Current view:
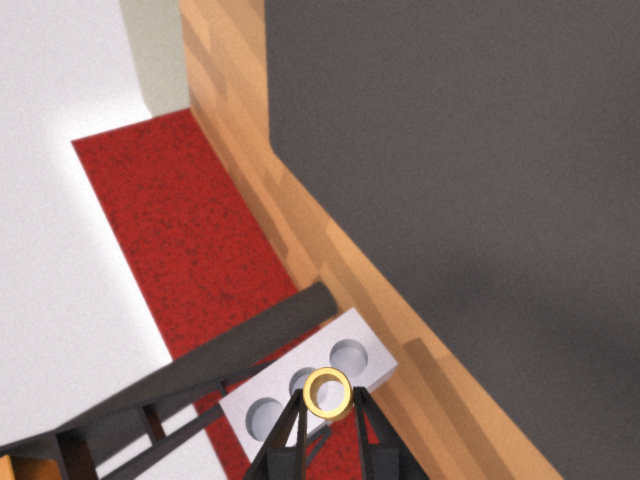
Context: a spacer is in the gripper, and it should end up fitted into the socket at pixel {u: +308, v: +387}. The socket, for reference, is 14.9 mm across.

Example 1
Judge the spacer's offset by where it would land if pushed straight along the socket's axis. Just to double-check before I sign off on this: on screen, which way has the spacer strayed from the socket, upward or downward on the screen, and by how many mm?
Downward, 6 mm
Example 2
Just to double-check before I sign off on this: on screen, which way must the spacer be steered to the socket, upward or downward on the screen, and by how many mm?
Upward, 6 mm
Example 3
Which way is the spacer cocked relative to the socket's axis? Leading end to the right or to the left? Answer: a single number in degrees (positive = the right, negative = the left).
+4
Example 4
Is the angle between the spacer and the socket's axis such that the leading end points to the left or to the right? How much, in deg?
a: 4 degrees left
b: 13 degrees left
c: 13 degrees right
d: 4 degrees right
d
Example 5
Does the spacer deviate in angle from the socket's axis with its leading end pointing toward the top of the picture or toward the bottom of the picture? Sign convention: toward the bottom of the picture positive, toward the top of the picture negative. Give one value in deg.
-4
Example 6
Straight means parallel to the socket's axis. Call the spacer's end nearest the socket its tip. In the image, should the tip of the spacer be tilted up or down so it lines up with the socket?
down
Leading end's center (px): [332, 397]
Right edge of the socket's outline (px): [328, 387]
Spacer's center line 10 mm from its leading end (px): [329, 394]
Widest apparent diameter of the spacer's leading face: 46 px
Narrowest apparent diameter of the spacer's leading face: 43 px
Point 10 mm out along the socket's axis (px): [306, 382]
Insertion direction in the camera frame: [0.05, 0.51, 0.86]
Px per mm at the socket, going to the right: 2.7
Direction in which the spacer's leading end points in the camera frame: [0.12, 0.45, 0.89]
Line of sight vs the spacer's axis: 7 degrees
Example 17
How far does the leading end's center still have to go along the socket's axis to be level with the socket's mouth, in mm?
Can't tell exactly when looking along the axis: probably 11 to 28 mm. A look from the side would settle it.
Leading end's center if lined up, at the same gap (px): [305, 380]
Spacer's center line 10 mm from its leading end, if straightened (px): [331, 392]
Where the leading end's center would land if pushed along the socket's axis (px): [333, 403]
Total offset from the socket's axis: 11 mm
